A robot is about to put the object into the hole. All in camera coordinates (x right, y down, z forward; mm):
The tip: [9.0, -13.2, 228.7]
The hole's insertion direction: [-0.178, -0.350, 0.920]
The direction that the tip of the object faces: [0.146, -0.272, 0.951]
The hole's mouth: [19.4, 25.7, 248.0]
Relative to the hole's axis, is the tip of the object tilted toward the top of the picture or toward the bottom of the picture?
down
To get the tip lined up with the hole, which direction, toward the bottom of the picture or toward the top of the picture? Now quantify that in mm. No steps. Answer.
43.2 mm down
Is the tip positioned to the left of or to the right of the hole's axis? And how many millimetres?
10.9 mm left
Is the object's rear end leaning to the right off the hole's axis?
no
